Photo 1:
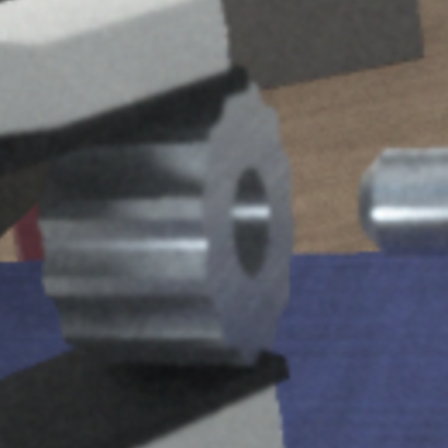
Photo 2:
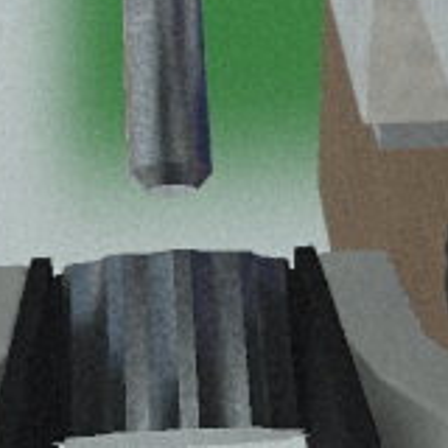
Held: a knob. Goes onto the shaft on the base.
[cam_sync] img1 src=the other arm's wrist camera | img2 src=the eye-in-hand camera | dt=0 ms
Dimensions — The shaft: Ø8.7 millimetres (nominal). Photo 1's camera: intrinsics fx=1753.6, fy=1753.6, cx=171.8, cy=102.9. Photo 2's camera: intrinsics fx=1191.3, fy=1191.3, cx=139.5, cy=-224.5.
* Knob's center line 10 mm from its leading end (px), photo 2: (179, 392)
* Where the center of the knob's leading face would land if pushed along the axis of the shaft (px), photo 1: (353, 220)
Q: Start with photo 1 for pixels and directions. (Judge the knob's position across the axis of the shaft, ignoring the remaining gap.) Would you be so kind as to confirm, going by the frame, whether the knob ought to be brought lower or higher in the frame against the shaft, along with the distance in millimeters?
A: Higher, 1.3 mm
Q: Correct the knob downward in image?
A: No
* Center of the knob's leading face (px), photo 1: (251, 222)
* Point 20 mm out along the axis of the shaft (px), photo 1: (140, 208)
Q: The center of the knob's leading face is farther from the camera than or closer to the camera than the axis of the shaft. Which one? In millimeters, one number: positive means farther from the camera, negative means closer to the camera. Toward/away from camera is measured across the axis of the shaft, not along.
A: -3.9
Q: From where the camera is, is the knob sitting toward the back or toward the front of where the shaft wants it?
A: front
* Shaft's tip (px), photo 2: (171, 191)
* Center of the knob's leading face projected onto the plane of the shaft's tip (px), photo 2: (169, 180)
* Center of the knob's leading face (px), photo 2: (173, 274)
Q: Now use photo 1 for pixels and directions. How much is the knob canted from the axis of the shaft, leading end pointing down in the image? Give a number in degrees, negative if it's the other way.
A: 0
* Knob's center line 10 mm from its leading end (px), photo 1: (138, 223)
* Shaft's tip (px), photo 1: (366, 204)
